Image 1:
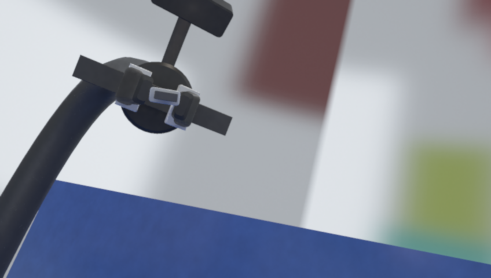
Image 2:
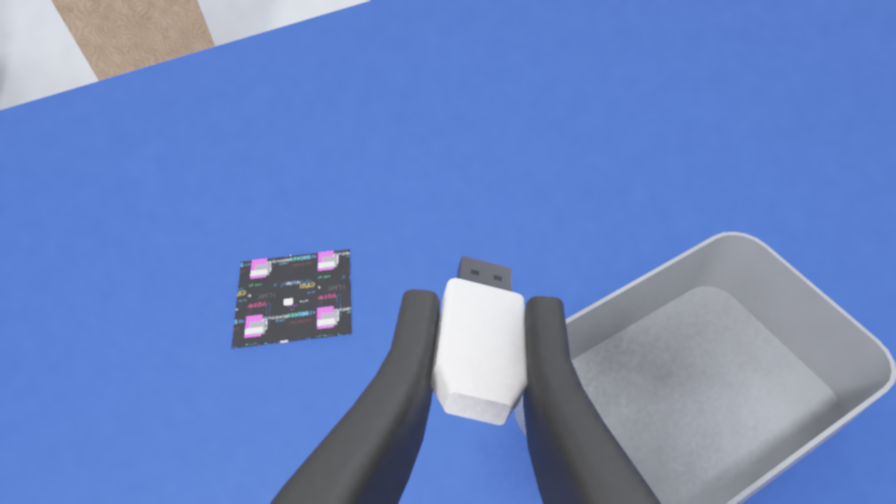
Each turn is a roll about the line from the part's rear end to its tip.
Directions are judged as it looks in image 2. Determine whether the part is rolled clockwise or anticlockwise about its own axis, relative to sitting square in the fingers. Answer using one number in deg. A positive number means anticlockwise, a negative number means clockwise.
-13
